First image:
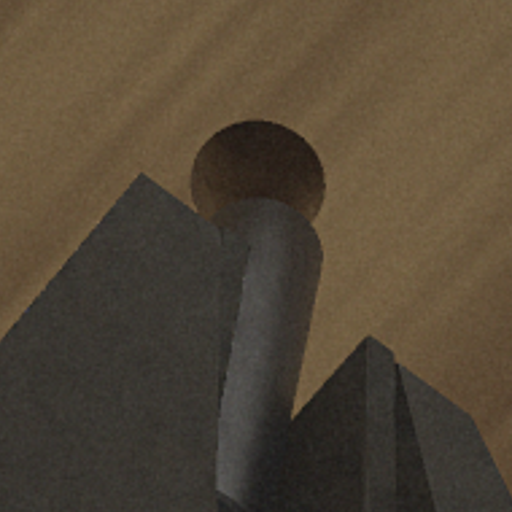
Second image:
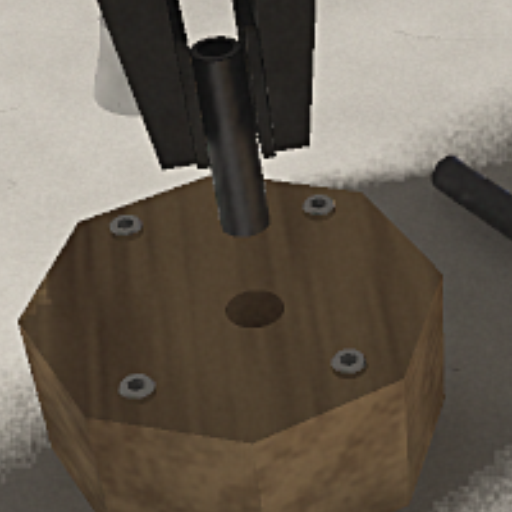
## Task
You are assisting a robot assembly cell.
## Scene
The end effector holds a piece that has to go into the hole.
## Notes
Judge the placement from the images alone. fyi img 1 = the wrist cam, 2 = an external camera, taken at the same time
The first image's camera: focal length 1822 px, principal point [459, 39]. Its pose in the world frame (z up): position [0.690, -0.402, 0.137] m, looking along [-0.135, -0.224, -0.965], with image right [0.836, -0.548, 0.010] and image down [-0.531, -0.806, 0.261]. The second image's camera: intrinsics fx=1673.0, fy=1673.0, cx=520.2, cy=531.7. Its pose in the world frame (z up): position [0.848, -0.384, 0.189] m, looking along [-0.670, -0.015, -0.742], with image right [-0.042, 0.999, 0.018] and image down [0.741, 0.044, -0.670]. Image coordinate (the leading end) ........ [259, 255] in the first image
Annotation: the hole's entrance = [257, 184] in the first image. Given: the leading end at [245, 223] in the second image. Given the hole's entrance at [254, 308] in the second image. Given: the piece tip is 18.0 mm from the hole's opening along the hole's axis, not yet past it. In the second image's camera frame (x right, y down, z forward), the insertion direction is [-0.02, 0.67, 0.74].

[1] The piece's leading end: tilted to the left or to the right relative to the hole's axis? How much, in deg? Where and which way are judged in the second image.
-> Right, 2°

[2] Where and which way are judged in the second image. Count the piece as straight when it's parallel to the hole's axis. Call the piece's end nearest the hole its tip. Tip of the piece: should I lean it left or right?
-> Left.

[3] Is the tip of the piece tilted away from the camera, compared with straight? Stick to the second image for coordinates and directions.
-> No

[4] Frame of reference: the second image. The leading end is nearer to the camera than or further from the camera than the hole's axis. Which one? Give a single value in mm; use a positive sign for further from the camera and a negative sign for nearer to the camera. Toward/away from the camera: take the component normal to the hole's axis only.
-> -3.0

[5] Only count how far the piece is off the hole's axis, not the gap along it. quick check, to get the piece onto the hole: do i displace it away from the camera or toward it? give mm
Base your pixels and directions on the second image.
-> away from the camera, 3.0 mm
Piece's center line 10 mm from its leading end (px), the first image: [233, 349]
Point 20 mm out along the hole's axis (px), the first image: [221, 311]
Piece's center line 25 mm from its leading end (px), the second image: [216, 57]
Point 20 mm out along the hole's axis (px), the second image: [240, 198]
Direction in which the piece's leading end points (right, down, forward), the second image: [0.04, 0.73, 0.68]
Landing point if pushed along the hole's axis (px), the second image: [258, 322]
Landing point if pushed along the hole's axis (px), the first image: [286, 149]

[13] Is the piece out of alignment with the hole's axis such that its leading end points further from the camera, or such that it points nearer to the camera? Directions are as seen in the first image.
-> Nearer

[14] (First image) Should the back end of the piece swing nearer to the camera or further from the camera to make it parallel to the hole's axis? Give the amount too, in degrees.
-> Nearer, 6°

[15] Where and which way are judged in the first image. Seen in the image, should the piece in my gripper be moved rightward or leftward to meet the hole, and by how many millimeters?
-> Leftward, 1.2 mm

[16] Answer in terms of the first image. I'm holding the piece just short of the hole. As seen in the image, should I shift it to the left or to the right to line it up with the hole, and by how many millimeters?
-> To the left, 1.2 mm
